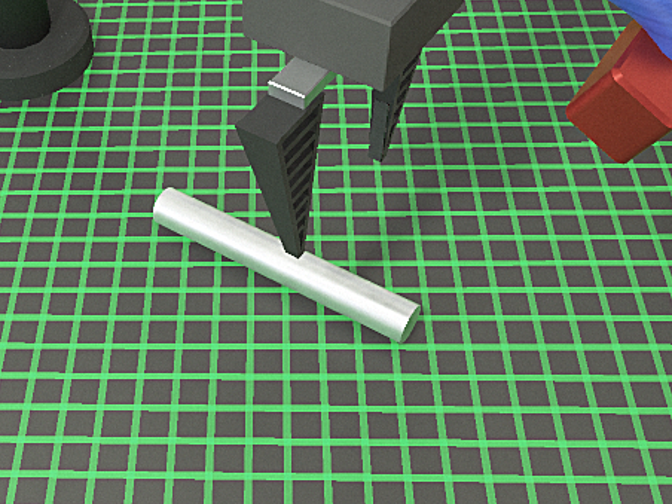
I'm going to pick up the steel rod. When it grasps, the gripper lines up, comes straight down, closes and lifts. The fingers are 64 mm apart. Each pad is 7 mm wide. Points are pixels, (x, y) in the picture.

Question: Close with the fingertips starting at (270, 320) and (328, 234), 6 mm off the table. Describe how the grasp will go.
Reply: It's held firmly, and lifts cleanly.
